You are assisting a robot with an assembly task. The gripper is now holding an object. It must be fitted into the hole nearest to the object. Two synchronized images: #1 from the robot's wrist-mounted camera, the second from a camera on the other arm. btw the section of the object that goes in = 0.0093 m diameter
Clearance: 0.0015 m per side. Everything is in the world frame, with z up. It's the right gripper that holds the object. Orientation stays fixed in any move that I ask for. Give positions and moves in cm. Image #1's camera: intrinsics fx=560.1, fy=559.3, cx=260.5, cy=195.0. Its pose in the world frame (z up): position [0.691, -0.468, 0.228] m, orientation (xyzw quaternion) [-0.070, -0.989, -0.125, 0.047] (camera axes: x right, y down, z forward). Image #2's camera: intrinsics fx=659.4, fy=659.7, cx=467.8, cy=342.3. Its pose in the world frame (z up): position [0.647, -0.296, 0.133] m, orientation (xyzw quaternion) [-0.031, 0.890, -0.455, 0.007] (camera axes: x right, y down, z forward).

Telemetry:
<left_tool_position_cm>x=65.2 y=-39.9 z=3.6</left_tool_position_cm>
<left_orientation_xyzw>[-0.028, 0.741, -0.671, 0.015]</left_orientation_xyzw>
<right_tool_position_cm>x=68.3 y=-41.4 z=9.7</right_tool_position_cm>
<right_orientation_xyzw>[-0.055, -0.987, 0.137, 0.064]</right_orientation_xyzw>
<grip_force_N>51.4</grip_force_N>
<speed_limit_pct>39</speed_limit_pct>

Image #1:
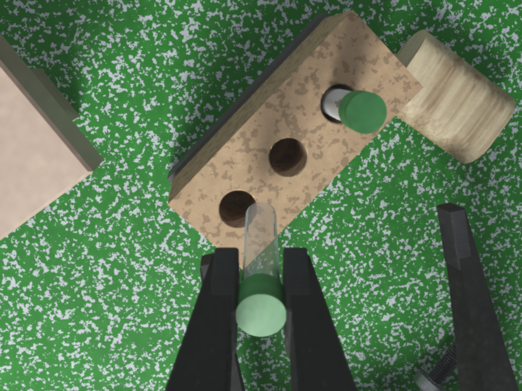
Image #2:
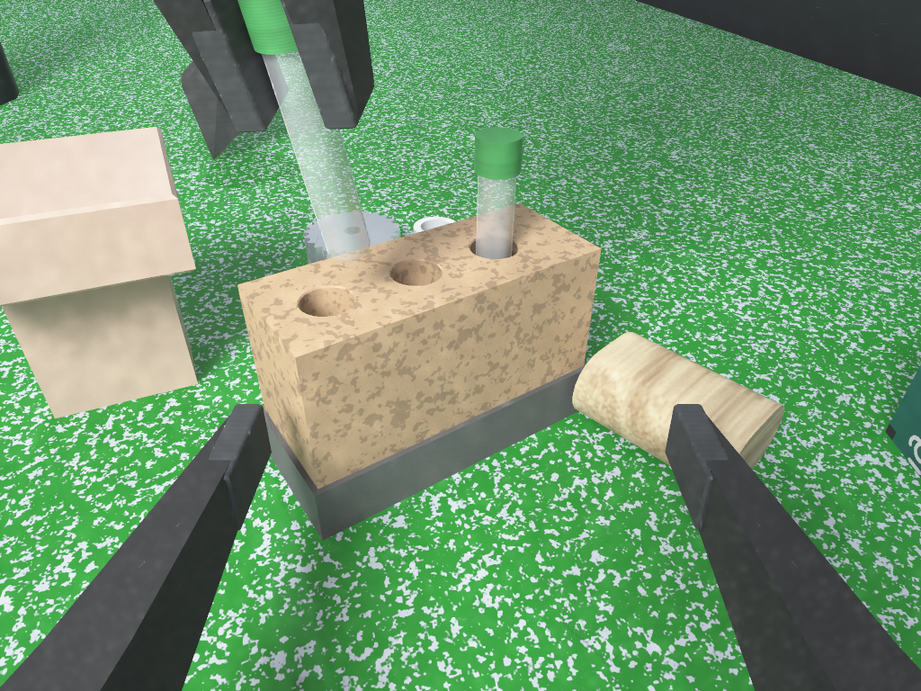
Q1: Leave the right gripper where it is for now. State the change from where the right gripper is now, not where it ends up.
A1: x=0.0 y=0.0 z=0.0
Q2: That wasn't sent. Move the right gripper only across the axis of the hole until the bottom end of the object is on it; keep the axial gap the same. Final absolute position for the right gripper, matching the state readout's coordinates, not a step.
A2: x=68.9 y=-41.3 z=9.7
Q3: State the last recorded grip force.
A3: 51.4 N
